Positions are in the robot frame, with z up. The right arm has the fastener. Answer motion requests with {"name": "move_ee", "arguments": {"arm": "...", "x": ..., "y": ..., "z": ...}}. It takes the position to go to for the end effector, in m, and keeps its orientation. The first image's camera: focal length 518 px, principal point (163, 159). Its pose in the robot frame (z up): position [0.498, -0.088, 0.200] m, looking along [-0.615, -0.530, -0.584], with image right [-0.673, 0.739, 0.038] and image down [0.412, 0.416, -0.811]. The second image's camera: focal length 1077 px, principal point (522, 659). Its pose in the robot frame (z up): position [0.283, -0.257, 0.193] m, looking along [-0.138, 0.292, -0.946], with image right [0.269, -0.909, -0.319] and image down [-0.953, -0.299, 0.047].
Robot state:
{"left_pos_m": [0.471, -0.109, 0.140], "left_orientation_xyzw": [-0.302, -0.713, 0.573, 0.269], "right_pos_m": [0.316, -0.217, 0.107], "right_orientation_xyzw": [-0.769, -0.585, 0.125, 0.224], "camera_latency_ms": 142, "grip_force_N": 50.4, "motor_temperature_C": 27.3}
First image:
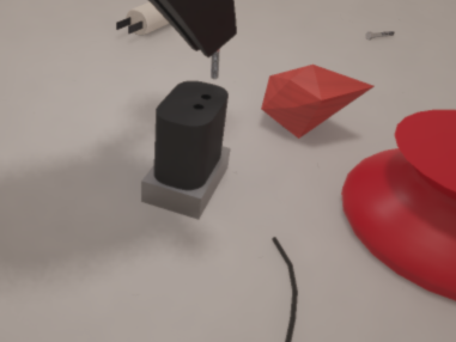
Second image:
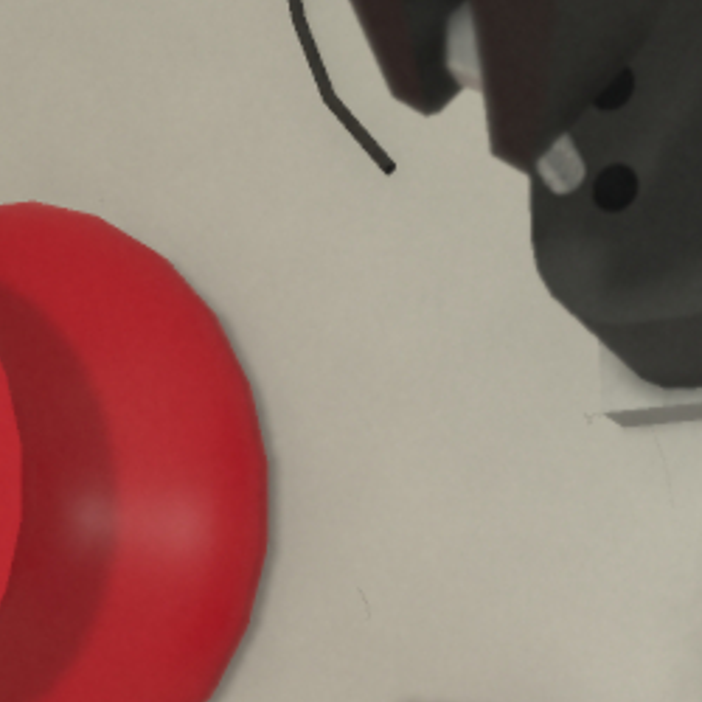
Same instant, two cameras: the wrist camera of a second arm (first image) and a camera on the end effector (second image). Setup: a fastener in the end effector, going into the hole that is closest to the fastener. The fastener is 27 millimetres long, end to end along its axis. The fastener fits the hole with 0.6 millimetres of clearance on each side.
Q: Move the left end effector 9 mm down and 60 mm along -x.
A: {"name": "move_ee", "arguments": {"arm": "left", "x": 0.411, "y": -0.109, "z": 0.131}}

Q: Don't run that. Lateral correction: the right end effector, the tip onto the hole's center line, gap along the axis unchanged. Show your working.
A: Now at [0.316, -0.217, 0.107]
Move by [0.003, -0.002, 0.000]
x: 0.316 + 0.003 = 0.319
y: -0.217 - 0.002 = -0.219
z: 0.107 + 0.000 = 0.107
=> {"name": "move_ee", "arguments": {"arm": "right", "x": 0.319, "y": -0.219, "z": 0.107}}
